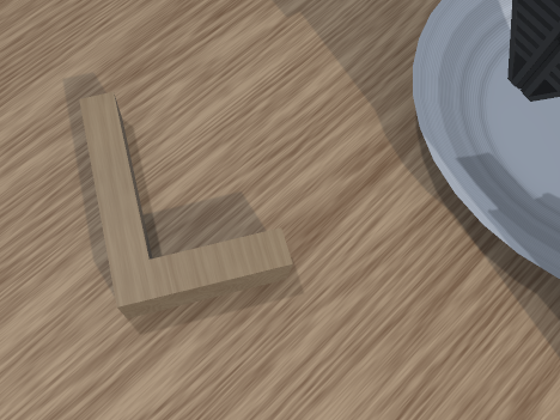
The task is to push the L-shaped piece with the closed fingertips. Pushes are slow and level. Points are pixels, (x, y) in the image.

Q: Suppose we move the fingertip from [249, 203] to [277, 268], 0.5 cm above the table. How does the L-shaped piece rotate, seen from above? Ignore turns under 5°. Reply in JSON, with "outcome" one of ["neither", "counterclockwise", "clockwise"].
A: {"outcome": "clockwise"}

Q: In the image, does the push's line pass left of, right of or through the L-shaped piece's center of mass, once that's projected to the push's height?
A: Right of it

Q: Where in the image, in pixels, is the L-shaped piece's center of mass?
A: [154, 224]

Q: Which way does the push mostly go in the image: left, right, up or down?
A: down
